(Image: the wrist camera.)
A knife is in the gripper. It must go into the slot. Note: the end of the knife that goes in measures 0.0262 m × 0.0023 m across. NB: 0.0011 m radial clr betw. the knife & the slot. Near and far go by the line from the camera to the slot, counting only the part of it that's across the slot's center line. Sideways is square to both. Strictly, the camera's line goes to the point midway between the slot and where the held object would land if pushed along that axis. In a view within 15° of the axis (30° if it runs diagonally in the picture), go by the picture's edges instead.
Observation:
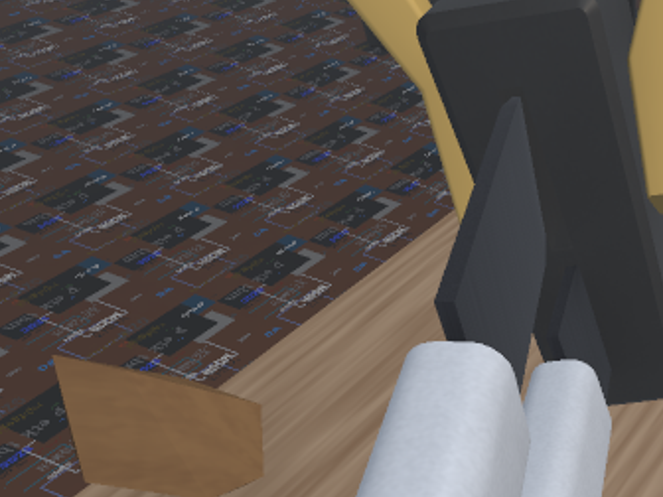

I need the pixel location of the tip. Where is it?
(530, 171)

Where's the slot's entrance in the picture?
(538, 175)

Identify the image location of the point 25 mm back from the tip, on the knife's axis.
(512, 243)

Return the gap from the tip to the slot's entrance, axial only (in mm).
6

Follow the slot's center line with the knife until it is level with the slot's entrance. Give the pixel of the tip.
(535, 159)

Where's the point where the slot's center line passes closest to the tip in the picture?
(533, 187)

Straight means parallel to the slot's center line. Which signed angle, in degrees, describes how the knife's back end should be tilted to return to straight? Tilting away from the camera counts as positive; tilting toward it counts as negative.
-2°

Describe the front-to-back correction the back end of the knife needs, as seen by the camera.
Leaning toward the camera

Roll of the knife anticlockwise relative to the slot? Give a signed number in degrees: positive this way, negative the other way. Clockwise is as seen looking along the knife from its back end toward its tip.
-10

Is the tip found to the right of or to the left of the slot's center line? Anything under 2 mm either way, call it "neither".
neither

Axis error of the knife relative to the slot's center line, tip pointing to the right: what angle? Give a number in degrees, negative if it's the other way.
-4

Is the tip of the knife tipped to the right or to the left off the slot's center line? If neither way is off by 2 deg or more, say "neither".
left

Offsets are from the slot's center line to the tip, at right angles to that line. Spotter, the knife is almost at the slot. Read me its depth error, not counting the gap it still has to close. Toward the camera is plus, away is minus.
+2 mm
